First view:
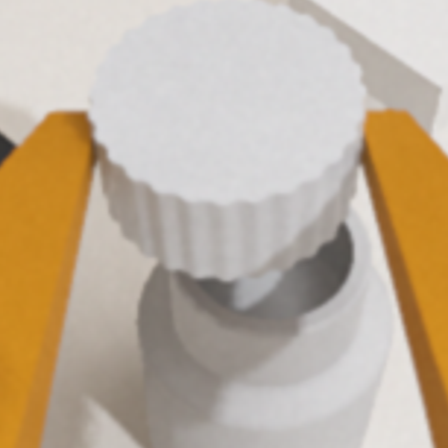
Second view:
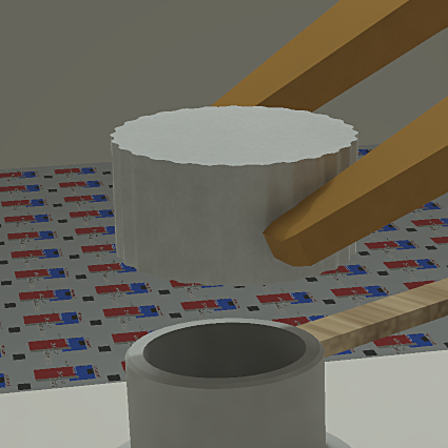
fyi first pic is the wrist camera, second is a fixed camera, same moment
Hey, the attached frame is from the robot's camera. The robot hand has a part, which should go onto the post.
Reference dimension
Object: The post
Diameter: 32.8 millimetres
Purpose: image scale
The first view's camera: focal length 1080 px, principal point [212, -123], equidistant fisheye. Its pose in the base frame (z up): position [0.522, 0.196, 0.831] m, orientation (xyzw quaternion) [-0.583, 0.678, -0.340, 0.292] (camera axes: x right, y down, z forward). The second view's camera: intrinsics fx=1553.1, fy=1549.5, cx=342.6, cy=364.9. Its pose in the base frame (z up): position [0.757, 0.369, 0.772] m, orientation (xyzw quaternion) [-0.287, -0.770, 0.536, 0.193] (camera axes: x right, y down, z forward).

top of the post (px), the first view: [271, 248]
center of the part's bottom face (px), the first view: [229, 173]
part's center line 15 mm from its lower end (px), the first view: [227, 107]
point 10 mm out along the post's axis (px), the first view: [273, 212]
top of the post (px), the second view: [224, 348]
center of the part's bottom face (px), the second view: [236, 246]
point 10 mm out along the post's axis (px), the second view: [222, 291]
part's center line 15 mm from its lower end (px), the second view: [235, 153]
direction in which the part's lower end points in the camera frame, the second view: [-0.01, 0.92, 0.38]
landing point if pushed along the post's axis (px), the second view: [241, 361]
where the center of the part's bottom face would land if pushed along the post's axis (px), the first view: [228, 245]
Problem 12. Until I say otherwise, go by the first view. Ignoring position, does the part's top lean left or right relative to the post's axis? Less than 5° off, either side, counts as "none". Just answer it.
none
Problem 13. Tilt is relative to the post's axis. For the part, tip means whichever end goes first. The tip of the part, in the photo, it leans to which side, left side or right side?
right
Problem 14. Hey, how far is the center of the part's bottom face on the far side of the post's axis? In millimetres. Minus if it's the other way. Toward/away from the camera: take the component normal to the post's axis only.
+0.2
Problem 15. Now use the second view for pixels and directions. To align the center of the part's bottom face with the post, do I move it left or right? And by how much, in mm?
left, 2.5 mm
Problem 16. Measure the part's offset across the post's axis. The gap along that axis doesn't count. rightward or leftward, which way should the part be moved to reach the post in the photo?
leftward
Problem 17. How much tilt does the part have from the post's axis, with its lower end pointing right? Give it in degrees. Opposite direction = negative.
-1
